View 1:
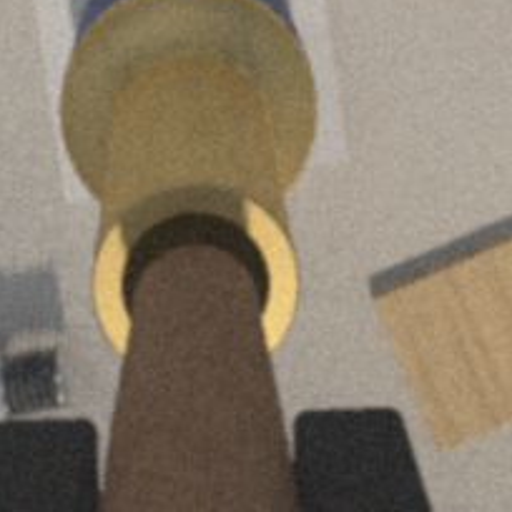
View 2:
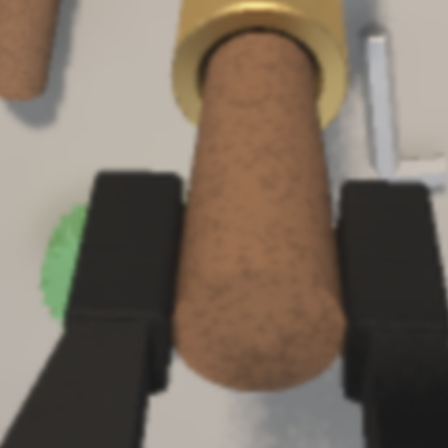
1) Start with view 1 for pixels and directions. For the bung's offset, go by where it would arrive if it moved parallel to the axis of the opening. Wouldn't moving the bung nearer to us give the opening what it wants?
Yes
